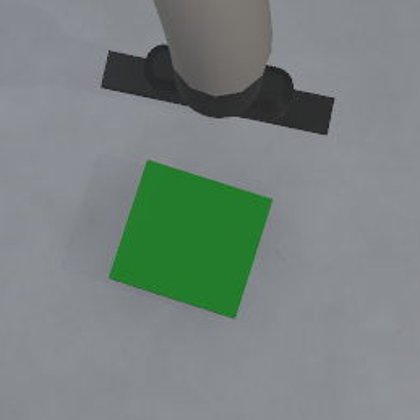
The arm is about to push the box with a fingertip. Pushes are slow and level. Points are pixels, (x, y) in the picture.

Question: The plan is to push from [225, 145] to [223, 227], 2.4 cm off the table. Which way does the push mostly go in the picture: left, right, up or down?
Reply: down

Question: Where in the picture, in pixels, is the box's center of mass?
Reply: [191, 240]

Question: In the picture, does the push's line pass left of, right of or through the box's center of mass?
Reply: Right of it

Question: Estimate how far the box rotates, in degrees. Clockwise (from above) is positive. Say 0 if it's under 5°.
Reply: 12
